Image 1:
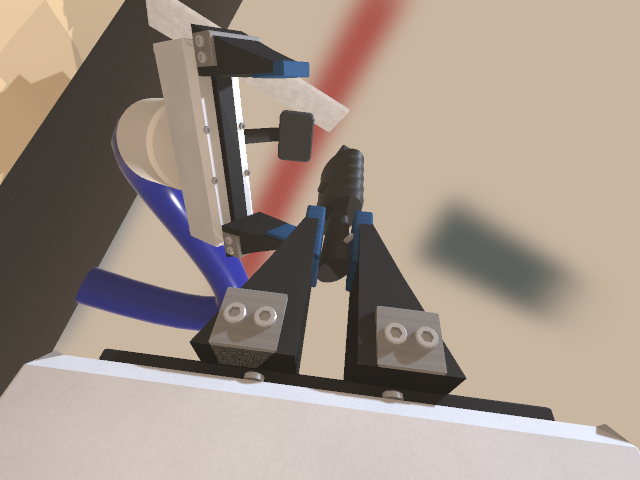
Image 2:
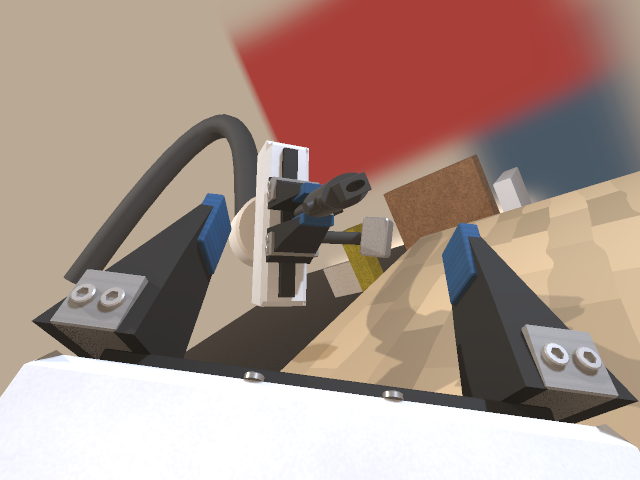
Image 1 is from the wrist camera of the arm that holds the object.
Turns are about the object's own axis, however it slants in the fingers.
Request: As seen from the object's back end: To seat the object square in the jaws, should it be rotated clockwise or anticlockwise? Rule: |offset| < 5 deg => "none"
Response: Anticlockwise
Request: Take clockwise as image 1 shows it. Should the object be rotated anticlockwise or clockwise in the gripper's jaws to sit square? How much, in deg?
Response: 27 deg anticlockwise
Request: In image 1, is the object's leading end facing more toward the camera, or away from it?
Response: Away
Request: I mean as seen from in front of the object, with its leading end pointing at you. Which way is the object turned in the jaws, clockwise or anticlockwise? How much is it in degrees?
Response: 27 deg anticlockwise
